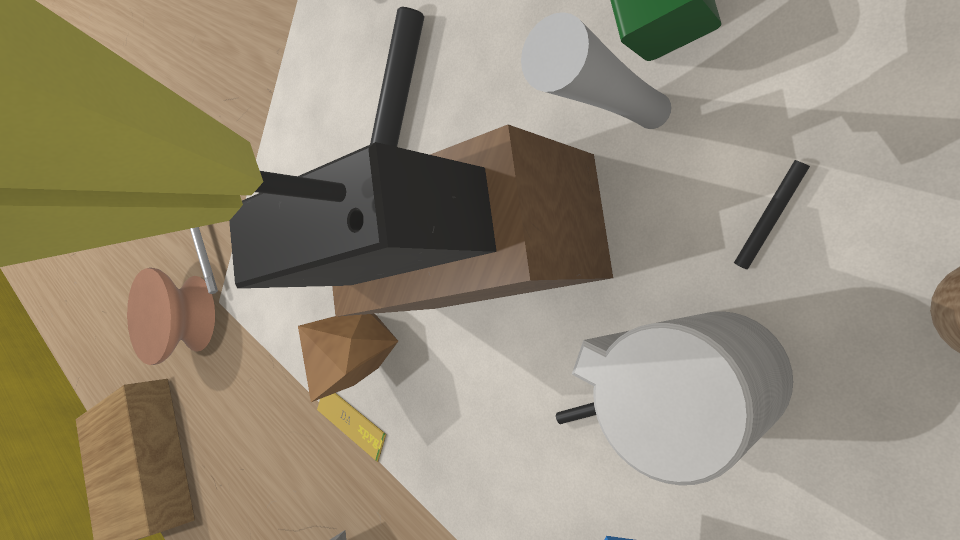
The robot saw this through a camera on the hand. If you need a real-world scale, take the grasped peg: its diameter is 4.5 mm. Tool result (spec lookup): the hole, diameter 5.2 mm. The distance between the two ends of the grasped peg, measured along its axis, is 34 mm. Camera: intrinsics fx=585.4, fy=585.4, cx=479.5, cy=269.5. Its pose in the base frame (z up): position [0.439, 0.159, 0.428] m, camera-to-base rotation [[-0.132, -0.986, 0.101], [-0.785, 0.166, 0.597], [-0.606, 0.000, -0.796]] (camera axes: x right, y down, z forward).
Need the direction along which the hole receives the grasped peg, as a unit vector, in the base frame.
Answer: [0.00, 0.00, -1.00]
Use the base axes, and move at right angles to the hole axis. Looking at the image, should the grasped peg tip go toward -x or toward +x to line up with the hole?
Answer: -x
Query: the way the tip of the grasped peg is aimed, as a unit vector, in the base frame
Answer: [0.00, 0.00, -1.00]
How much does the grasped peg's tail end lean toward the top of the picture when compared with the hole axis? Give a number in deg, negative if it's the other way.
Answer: 0
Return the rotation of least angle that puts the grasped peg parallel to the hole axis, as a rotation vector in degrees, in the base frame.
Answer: [0, 0, 0]
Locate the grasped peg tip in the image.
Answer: x=339, y=192
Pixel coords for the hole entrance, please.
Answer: x=355, y=220
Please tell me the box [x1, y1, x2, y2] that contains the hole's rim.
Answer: [348, 209, 362, 230]
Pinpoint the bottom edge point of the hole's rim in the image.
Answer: x=354, y=230
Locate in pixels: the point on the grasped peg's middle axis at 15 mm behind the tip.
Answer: x=283, y=185
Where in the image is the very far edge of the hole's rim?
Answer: x=348, y=219
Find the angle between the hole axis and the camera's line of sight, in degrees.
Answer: 49°
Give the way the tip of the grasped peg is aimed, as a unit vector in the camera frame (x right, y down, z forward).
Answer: [0.60, 0.00, 0.80]
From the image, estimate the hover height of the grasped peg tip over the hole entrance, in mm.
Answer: 5.3 mm
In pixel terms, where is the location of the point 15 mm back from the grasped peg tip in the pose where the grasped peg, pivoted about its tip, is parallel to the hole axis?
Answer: x=283, y=185
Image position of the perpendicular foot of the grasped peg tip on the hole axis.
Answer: x=337, y=218
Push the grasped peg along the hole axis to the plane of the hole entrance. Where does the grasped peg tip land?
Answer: x=357, y=194
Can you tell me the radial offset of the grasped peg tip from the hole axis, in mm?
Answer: 6.1 mm
